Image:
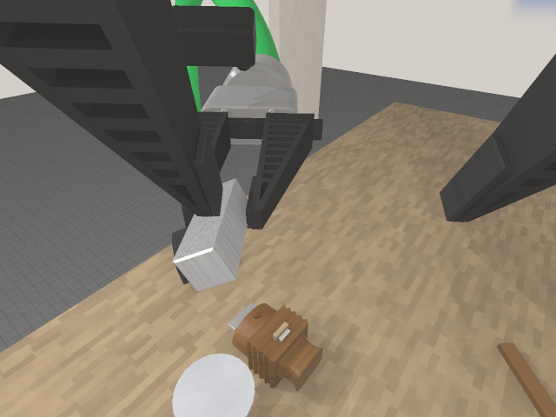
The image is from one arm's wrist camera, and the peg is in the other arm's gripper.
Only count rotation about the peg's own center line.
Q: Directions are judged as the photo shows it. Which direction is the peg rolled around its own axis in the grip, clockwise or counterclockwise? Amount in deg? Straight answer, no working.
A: Counterclockwise, 24°

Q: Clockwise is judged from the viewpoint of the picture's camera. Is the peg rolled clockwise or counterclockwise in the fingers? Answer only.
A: Counterclockwise

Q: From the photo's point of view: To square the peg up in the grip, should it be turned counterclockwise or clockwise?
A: Clockwise
